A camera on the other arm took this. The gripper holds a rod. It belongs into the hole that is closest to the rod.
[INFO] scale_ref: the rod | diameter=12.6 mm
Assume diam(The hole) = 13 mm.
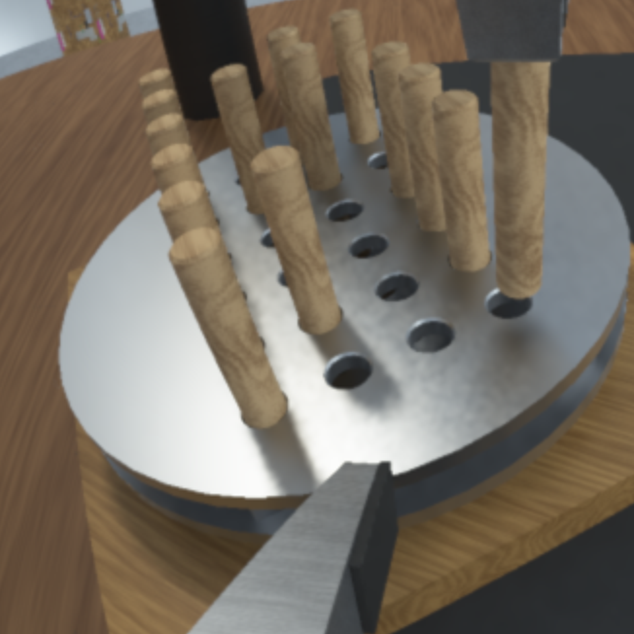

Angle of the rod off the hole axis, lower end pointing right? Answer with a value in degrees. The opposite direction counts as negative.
-2
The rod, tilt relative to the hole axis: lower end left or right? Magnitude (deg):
left, 2 deg
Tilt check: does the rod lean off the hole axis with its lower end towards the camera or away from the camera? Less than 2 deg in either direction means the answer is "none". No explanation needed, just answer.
away
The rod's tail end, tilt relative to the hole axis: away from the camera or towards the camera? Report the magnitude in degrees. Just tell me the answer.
towards, 5 deg
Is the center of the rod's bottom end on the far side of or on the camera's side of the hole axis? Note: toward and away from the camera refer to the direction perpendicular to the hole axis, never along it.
camera's side
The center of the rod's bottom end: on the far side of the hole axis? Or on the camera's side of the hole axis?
camera's side
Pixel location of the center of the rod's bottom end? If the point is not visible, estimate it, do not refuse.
(519, 284)
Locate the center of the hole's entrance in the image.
(508, 302)
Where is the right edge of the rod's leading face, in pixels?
(538, 283)
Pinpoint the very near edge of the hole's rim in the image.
(509, 317)
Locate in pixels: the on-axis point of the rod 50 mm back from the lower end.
(519, 132)
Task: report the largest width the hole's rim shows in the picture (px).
44 px
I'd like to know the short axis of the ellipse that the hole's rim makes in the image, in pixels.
29 px
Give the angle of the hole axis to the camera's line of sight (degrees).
48 deg
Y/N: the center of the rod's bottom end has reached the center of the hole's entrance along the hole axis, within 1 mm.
no
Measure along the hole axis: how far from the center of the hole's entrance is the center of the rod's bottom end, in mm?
10 mm
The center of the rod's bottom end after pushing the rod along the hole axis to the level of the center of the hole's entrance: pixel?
(520, 311)
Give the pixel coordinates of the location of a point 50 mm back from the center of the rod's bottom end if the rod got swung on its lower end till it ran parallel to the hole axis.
(511, 123)
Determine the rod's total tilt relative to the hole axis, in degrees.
6 deg
